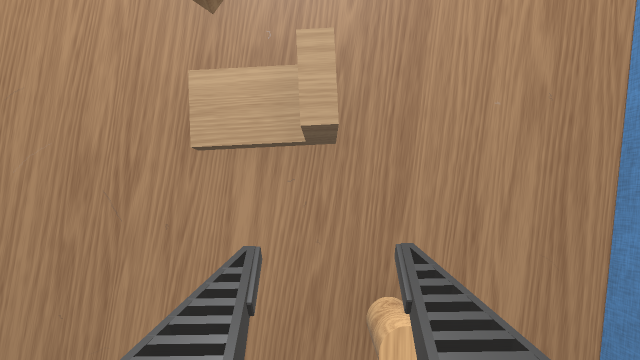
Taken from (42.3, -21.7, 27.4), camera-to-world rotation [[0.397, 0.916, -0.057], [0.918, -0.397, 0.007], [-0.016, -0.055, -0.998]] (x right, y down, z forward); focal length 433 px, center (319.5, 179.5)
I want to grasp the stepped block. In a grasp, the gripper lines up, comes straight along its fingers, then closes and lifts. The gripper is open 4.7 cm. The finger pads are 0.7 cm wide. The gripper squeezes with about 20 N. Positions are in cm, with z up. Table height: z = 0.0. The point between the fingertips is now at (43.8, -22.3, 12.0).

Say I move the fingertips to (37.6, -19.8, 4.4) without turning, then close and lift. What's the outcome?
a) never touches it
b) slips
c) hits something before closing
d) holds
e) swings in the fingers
d

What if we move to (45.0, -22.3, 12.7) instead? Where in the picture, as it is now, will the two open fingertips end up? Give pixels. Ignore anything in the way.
(271, 286) and (412, 284)

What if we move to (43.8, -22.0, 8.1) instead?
(280, 240) and (386, 238)

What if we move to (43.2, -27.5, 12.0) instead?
(118, 296) and (251, 294)

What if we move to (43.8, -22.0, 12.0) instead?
(269, 249) and (402, 246)

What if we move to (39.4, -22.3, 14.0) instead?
(196, 128) and (347, 125)

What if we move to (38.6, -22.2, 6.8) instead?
(237, 138) and (335, 136)

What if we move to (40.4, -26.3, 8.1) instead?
(161, 207) and (266, 205)

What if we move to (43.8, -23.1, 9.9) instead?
(249, 255) and (367, 253)
